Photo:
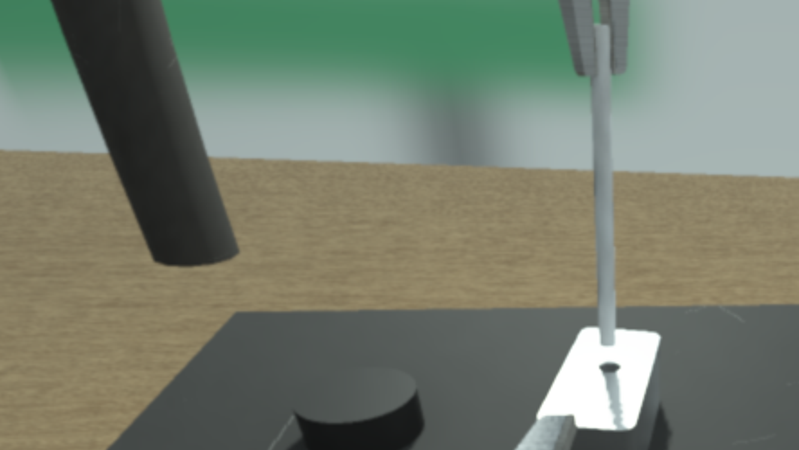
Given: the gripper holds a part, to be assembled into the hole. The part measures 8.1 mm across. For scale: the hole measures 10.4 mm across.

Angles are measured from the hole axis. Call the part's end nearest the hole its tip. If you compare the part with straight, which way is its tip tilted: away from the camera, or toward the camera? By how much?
Toward the camera, 6 degrees
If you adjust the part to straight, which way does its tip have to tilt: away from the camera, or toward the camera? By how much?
Away from the camera, 6 degrees
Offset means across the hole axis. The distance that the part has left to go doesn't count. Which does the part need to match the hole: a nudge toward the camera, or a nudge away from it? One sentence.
It needs a nudge toward the camera.
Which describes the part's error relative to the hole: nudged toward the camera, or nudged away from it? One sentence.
It's nudged away from the camera.
